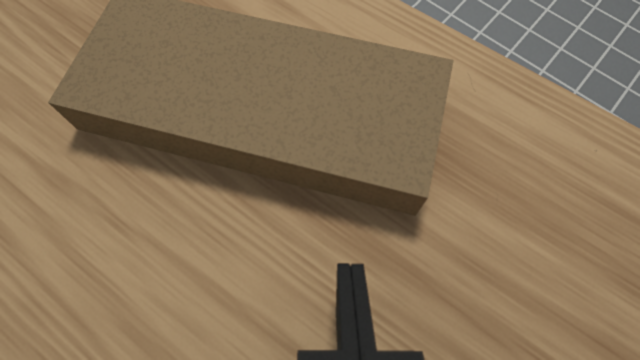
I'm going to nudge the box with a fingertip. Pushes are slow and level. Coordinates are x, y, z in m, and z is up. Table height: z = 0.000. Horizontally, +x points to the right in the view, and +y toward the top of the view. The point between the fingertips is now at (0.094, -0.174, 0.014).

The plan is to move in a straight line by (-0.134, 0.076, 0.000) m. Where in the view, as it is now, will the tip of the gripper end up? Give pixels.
(19, 99)

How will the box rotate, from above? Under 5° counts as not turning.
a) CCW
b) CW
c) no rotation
c

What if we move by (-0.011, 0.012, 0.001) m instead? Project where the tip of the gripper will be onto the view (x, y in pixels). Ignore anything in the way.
(317, 252)

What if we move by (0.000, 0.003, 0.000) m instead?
(348, 280)

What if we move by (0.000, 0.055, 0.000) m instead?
(345, 146)
